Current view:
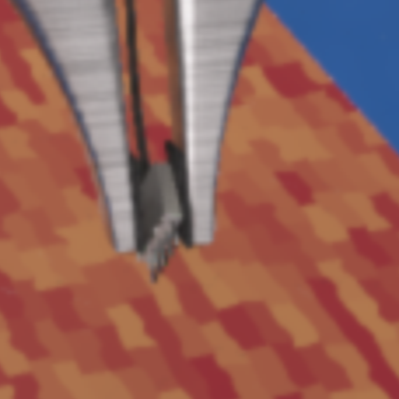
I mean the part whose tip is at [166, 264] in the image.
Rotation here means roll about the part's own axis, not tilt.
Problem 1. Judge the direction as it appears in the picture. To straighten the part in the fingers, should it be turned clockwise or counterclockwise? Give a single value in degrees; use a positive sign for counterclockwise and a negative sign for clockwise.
20
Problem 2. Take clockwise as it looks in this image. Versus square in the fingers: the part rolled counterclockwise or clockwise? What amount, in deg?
20° clockwise
